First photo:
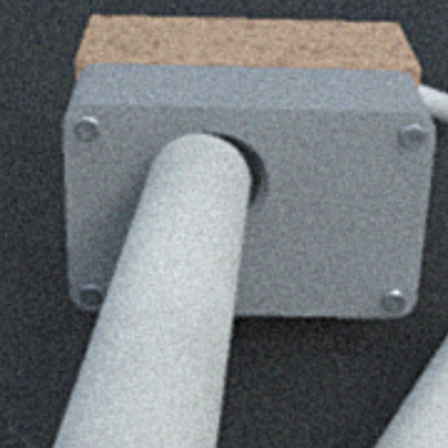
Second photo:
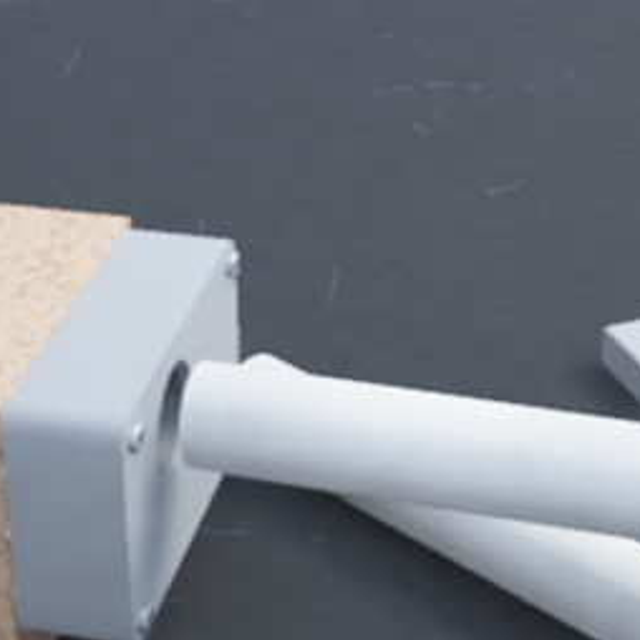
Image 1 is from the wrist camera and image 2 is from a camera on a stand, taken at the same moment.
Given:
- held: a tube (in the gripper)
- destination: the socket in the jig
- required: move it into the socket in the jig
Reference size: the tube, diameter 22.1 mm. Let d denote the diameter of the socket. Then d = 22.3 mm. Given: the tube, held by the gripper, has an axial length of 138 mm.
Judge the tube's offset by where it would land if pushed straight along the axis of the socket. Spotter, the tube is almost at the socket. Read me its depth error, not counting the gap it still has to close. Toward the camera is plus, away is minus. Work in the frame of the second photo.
+5 mm
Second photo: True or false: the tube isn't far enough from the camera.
True
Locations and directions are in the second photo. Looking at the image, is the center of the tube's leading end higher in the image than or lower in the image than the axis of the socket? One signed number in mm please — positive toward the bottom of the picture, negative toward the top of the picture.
-2
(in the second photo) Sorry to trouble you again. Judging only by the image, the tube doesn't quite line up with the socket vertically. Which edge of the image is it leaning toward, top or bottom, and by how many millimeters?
Top, 2 mm
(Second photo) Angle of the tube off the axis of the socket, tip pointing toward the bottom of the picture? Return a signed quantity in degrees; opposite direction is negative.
-1
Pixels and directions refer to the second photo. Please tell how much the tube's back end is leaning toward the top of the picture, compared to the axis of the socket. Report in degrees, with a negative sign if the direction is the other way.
-1
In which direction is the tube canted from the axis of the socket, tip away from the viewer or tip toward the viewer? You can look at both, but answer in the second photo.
Away
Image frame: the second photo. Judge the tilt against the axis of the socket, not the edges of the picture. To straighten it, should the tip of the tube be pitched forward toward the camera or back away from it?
The tip should be pitched forward toward the camera.
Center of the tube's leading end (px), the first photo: (200, 180)
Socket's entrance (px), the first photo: (212, 184)
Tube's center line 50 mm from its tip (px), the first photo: (170, 305)
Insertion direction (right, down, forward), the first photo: [0.00, -0.39, 0.92]
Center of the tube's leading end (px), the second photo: (198, 414)
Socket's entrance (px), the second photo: (175, 420)
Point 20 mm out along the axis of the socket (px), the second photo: (267, 432)
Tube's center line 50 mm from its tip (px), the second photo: (432, 450)
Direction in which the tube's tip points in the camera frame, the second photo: [-0.93, -0.08, 0.35]
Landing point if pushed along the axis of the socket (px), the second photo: (170, 410)
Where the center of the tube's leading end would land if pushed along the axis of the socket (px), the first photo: (200, 167)
